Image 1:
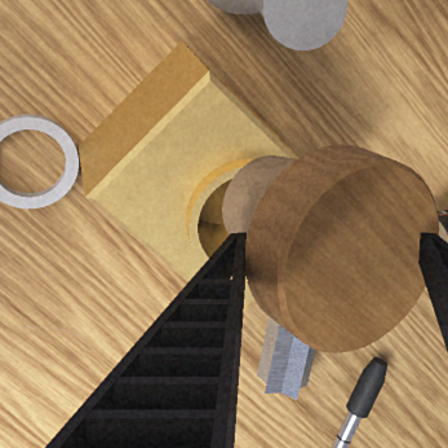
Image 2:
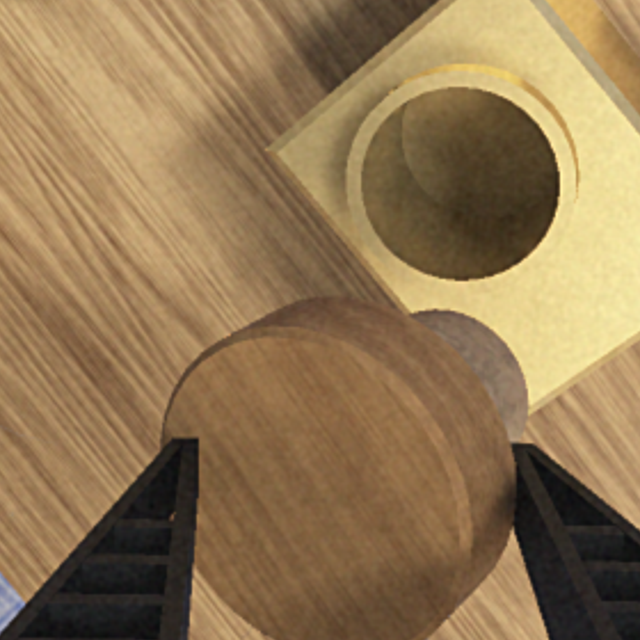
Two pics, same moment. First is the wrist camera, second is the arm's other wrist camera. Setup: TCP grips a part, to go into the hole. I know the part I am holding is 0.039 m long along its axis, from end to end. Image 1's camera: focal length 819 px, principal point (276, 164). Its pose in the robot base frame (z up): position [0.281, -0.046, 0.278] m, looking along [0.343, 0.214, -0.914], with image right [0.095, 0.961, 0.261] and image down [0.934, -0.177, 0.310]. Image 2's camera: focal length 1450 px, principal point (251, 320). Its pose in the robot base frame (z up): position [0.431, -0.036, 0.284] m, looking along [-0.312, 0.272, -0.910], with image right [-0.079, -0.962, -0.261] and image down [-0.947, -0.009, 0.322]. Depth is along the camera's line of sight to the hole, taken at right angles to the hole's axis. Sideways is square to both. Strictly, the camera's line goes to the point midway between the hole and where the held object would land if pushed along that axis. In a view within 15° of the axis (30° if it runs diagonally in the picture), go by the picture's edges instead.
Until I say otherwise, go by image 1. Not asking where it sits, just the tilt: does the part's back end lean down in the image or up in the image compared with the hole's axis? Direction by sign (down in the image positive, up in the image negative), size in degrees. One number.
-1
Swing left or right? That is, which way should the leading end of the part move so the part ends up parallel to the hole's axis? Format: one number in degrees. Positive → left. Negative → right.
-17
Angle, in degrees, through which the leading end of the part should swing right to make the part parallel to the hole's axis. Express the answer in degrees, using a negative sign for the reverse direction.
+17
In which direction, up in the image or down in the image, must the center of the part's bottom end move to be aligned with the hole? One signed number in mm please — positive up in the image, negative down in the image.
-20
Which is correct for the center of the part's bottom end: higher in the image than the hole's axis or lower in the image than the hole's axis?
Higher
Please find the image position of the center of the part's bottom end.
(264, 202)
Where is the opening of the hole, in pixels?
(250, 224)
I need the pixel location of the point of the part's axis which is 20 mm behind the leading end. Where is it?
(312, 229)
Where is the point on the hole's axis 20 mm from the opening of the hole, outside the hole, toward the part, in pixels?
(267, 252)
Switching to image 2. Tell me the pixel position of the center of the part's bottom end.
(448, 391)
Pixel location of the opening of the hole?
(458, 185)
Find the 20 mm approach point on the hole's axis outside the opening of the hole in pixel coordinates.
(440, 219)
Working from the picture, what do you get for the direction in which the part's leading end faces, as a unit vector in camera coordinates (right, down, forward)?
[0.54, -0.29, 0.79]
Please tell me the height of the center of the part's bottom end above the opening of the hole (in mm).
34 mm
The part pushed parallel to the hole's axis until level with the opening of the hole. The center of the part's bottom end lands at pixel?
(477, 311)
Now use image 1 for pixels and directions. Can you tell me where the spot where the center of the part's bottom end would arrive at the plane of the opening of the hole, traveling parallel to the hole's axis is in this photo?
(234, 159)
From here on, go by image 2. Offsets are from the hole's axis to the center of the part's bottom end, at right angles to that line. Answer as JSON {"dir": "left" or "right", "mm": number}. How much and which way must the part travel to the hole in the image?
{"dir": "left", "mm": 11}
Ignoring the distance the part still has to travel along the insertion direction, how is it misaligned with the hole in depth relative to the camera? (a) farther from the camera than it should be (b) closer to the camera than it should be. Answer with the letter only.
a
